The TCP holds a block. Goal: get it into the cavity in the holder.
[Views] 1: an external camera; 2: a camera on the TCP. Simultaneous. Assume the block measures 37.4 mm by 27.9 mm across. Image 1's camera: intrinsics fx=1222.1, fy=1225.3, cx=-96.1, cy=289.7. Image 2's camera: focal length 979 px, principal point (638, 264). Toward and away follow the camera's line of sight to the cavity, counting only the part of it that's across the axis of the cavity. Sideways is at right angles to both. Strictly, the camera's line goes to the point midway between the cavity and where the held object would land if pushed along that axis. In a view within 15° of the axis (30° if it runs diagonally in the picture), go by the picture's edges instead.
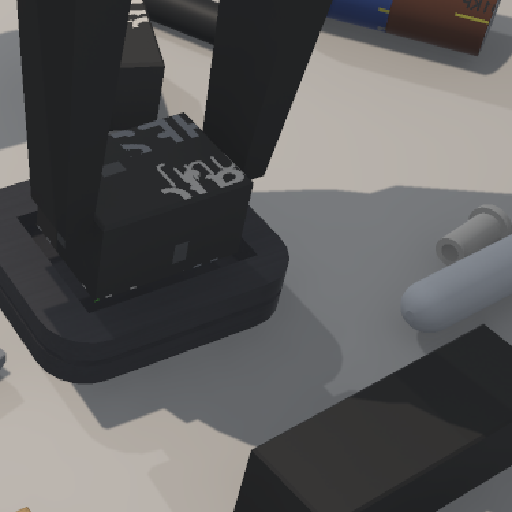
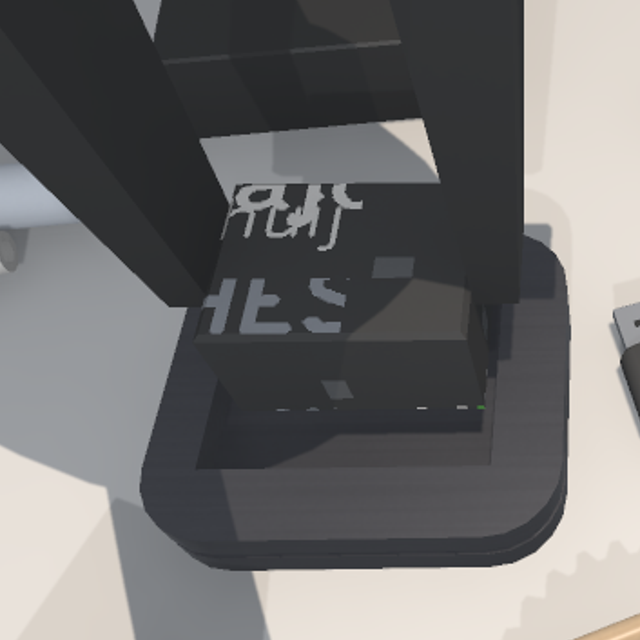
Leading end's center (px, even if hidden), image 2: (376, 334)

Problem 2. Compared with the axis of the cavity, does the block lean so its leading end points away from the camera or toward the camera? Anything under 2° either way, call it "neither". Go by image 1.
neither

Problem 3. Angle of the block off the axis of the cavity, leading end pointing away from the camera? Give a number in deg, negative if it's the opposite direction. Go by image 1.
0

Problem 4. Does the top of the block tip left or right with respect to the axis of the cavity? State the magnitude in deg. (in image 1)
0°
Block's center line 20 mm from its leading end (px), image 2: (348, 264)
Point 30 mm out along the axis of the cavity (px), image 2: (311, 260)
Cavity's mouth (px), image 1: (134, 235)
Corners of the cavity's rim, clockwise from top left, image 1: (16, 217), (175, 166), (258, 254), (88, 313)
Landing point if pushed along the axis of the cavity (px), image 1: (133, 249)
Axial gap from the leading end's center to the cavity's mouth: 2.8 mm
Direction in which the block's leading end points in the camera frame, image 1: [0.03, 0.70, 0.71]
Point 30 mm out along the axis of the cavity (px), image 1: (149, 135)
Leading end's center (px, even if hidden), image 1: (135, 241)
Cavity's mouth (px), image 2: (359, 365)
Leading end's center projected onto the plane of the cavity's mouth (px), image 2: (380, 342)

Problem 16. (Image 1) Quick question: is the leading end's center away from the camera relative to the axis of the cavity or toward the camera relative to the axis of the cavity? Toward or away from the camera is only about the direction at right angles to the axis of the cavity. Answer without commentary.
Toward

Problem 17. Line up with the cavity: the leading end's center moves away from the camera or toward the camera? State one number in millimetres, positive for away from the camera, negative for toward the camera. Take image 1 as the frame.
5.0
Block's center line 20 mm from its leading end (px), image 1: (144, 175)

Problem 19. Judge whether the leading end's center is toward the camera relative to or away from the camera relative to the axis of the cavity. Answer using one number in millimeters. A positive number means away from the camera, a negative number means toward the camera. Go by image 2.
2.4

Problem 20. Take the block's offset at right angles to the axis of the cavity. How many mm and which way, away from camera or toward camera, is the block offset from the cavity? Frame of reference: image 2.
2.4 mm away from the camera.
